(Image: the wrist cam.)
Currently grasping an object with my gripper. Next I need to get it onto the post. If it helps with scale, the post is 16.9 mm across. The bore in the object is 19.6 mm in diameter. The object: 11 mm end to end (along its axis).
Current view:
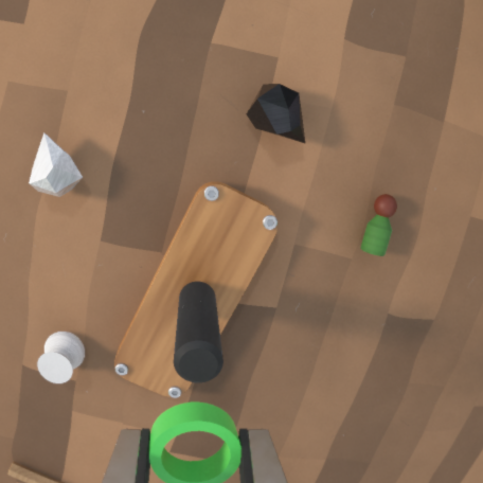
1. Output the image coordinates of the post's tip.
[198, 365]
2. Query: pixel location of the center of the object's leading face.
[193, 436]
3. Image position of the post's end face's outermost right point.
[217, 365]
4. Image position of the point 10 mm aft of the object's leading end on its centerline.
[195, 456]
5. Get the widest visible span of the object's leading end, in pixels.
86 px
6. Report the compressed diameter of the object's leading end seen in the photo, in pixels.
66 px
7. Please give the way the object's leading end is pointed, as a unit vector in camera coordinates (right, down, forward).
[-0.06, -0.08, 0.99]
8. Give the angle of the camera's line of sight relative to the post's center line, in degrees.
30°
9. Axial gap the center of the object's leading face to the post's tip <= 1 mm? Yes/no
no
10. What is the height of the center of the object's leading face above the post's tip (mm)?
22 mm
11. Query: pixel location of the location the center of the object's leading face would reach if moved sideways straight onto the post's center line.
[198, 402]
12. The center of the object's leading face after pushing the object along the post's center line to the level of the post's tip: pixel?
[193, 397]
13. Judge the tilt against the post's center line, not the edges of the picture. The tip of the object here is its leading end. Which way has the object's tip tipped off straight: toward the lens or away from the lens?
Away from the lens, by 4°.
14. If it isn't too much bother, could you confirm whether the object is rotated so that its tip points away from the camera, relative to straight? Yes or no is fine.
Yes
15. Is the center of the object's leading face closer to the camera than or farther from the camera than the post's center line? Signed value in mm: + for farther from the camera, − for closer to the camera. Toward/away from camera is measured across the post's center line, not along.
13
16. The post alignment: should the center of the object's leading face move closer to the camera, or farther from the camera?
closer
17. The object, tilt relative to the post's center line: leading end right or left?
left
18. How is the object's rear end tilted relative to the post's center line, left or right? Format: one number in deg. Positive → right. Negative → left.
3
